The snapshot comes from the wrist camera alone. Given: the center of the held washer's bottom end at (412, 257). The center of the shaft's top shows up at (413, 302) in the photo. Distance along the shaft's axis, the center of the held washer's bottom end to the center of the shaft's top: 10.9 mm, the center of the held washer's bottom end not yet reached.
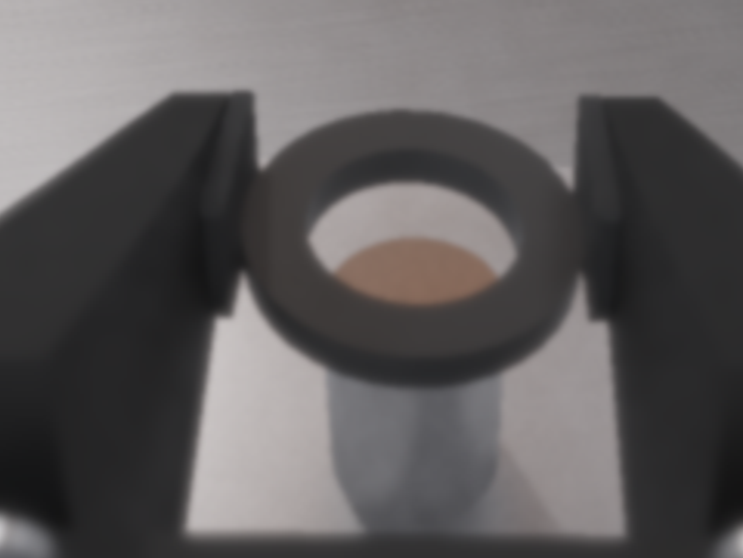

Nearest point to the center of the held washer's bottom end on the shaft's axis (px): (412, 212)
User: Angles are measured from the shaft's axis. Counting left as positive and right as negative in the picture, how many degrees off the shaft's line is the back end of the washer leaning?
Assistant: -4°
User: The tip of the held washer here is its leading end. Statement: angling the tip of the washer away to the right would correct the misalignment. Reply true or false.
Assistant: true
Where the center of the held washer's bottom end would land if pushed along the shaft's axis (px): (412, 347)
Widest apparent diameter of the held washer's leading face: 336 px
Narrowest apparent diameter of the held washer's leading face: 246 px
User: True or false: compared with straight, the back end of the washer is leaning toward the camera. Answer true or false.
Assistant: true
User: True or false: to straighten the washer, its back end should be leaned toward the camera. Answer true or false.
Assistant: false
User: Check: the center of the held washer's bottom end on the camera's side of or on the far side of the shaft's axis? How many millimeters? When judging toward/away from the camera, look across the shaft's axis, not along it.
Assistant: Camera's side, 5.2 mm
